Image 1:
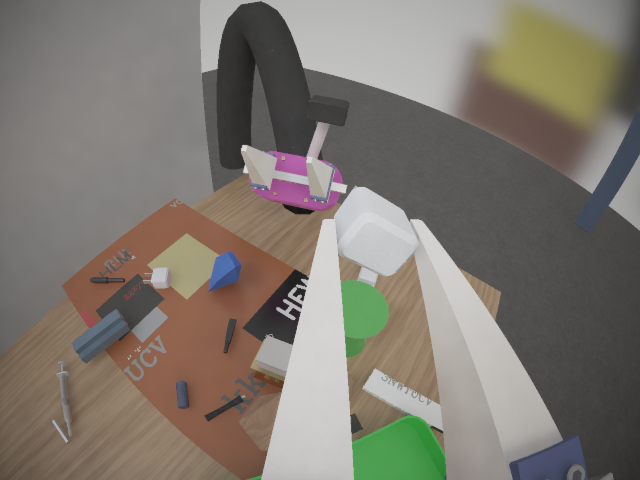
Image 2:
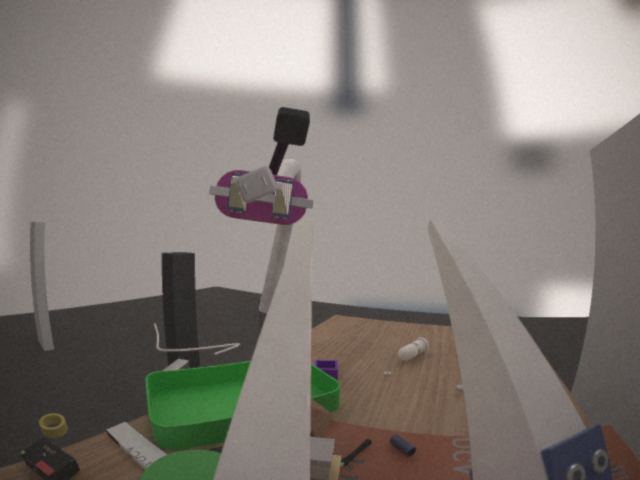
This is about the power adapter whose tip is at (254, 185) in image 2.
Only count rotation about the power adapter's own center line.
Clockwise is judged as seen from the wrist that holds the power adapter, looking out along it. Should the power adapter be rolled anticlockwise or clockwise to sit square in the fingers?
Anticlockwise
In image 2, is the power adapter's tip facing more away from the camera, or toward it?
Toward
